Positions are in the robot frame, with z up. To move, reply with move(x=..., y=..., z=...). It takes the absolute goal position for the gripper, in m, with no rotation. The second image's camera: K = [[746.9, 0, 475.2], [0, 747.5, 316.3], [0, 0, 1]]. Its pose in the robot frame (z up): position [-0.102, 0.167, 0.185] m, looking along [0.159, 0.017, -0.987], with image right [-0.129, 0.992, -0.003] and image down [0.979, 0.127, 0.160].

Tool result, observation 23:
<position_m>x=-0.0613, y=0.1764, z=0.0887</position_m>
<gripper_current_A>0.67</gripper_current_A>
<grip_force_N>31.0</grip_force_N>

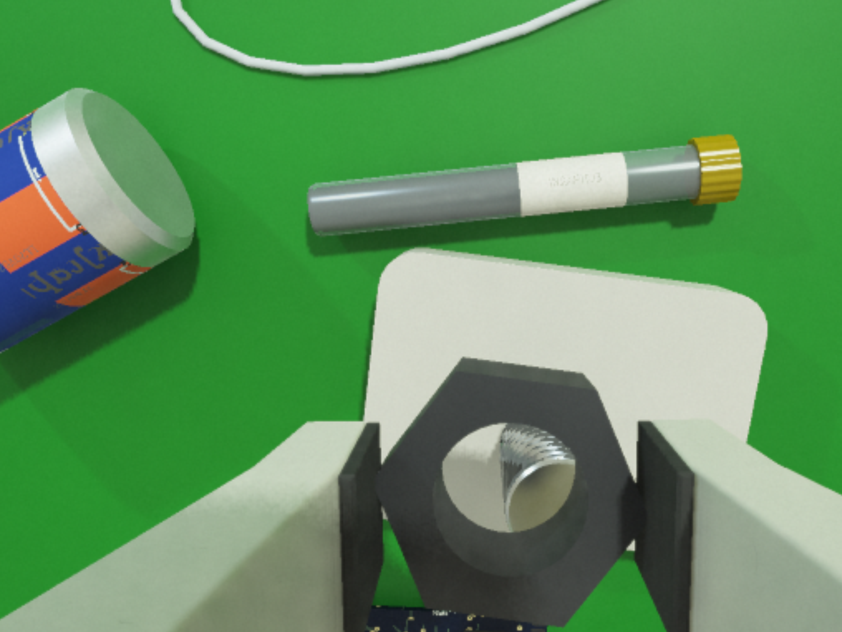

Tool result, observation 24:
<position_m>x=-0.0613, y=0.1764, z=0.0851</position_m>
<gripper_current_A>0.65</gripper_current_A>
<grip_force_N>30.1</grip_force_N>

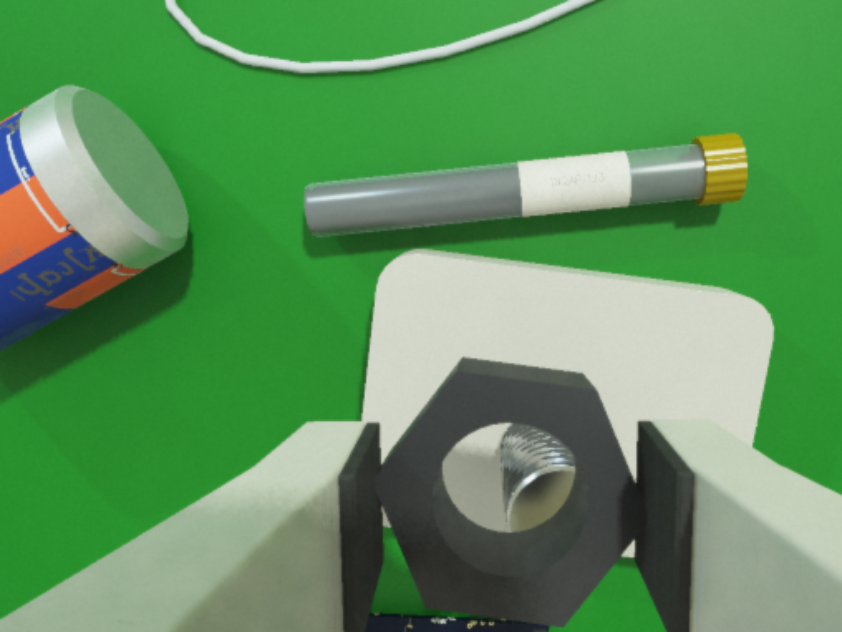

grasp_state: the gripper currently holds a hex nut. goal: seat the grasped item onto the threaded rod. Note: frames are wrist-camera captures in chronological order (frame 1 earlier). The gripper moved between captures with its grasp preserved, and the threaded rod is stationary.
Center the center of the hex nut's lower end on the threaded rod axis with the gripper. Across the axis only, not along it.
move(x=-0.0485, y=0.1880, z=0.0851)

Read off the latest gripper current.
0.65 A

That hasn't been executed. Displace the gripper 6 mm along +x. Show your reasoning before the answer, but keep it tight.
Now at x=-0.0613, y=0.1764, z=0.0851
Move by x=0.0060, y=0.0000, z=0.0000
x: -0.0613 + 0.0060 = -0.0553
y: 0.1764 + 0.0000 = 0.1764
z: 0.0851 + 0.0000 = 0.0851
Answer: move(x=-0.0553, y=0.1764, z=0.0851)
